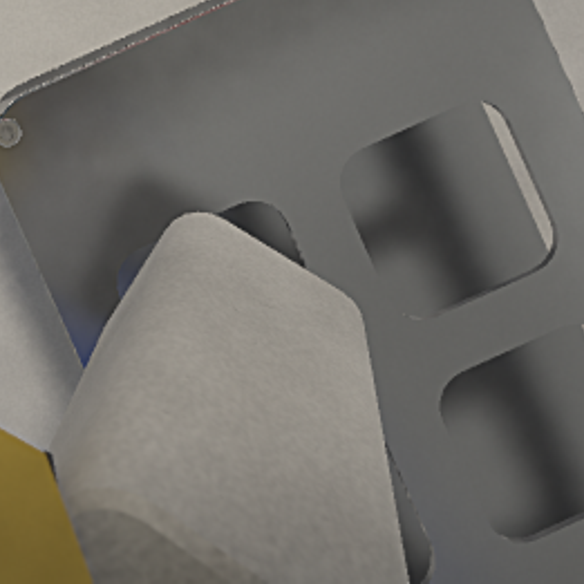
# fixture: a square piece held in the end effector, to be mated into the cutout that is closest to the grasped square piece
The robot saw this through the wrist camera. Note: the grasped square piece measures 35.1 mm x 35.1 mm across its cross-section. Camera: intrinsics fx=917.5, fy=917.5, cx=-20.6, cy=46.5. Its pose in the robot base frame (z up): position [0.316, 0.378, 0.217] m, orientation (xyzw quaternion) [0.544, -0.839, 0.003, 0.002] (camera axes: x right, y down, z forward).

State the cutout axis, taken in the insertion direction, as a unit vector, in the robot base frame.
[0.00, 0.00, -1.00]
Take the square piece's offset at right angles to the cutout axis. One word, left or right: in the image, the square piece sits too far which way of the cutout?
left
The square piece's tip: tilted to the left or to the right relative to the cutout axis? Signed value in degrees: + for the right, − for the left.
19
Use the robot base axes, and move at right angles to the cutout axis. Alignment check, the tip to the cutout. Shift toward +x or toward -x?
-x
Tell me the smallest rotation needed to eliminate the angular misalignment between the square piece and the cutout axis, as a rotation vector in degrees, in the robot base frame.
[21, -1, 0]
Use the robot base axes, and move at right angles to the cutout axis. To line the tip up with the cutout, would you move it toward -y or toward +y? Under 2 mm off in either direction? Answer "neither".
-y
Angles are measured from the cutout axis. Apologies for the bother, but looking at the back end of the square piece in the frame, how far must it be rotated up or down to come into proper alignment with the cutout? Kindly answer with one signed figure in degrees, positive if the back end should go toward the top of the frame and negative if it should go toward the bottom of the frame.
+8°
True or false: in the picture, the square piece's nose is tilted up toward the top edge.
True
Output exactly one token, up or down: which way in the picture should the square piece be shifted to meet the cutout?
down
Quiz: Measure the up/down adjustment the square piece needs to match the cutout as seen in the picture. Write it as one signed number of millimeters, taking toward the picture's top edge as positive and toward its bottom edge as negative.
-2.7 mm
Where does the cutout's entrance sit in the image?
[226, 310]
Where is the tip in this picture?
[226, 333]
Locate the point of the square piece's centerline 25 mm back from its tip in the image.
[214, 407]
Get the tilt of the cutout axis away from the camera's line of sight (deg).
22
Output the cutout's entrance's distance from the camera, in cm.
19.3 cm
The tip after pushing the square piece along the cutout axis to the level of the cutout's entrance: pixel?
[193, 296]
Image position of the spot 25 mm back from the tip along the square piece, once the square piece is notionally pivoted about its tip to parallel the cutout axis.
[274, 388]
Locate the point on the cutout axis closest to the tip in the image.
[264, 349]
